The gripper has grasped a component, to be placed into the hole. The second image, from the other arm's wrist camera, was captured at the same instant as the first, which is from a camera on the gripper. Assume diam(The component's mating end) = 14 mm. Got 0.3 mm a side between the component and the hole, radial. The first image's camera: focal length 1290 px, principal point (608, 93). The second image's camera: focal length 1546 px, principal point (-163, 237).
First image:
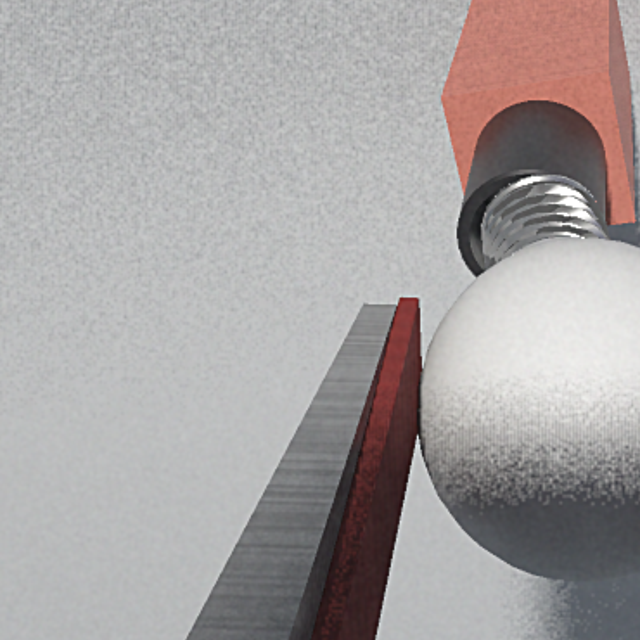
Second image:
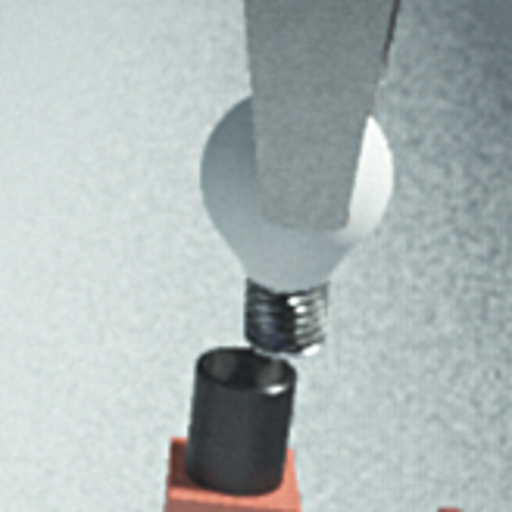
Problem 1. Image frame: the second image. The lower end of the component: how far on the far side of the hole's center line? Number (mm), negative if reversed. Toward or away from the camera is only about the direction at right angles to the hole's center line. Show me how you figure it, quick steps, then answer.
The second image: leading end at (283, 337), hole at (246, 366)
The first image: leading end at (541, 225), hole at (530, 237)
Let g be the gap along the axis, d the offset away from the second image's camera, and s the offset to the right in the second image
s ≈ 5.6 mm
In the second image it looks 5.8 mm out along the axis: 0.9 g + 0.43 d = 5.8
In the first image it looks 1.0 mm across the axis (right is positive): -0.98 d - 0.18 s = 1.0
Solving: g = 7.4 mm, d = -2.0 mm
Answer: -2.0
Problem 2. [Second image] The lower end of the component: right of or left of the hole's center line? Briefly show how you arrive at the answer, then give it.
Leading end at (283, 337), hole at (246, 366)
Gap along the axis ≈ 7.5 mm
Pushed straight in, it lands at (278, 376)
Its miss has a component of 33.2 px right
Scale that way ≈ 5.94 px/mm
Offset = 33.2 / 5.94 = 5.6 mm
Answer: Right
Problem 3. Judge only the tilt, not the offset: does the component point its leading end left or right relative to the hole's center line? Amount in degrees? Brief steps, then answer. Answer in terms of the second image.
Leading end at (283, 337)
20 mm back along its center line: (289, 237)
If it were straight, that would be at (297, 229)
The difference has a component of 7.1 px left
At about 6.27 px/mm, that's 7.1 / 6.27 = 1.1 mm
Its tail end leans asin(1.1 / 20) = 3° that way, so its leading end points right
Answer: Right, 3 degrees
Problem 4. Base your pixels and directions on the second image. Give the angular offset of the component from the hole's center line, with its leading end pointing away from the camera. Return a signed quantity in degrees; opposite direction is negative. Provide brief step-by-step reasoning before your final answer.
If it were straight, the component would be seen about 65° from end-on
It's seen about 56° from end-on
Its tail end leans 65 - 56 = 9° toward the camera, so its leading end points away from the camera
Answer: 9
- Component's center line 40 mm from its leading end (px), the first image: (599, 468)
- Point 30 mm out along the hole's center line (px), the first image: (512, 387)
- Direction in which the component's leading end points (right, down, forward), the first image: [-0.17, -0.42, 0.89]
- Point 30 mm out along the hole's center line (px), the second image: (265, 207)
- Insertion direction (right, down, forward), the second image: [-0.01, 0.93, 0.38]
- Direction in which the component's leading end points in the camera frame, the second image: [0.09, 0.86, 0.50]
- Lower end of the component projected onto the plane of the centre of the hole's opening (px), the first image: (544, 195)
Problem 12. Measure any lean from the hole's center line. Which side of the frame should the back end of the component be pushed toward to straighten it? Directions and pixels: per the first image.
Left
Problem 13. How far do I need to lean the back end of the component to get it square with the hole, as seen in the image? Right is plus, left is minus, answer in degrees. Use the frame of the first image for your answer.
-10°
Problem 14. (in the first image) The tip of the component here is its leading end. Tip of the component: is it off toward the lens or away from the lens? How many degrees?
Toward the lens, 2°
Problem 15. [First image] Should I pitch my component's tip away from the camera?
Yes.
